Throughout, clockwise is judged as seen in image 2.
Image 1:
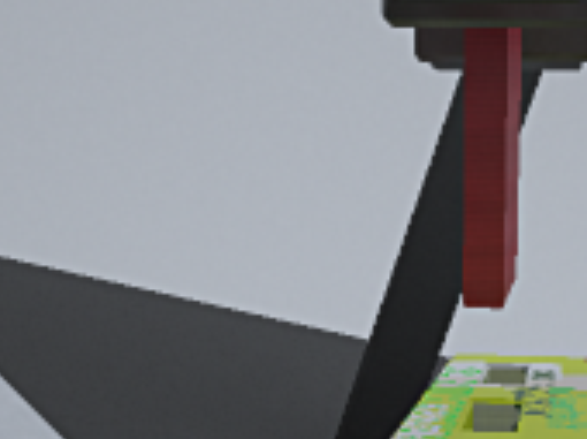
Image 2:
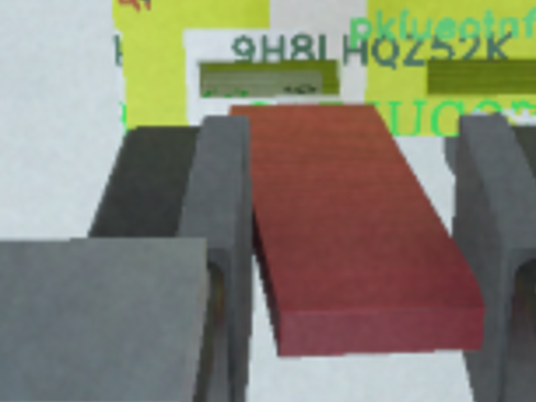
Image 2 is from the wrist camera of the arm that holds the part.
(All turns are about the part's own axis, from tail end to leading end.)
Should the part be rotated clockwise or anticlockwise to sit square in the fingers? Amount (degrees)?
anticlockwise, 3°
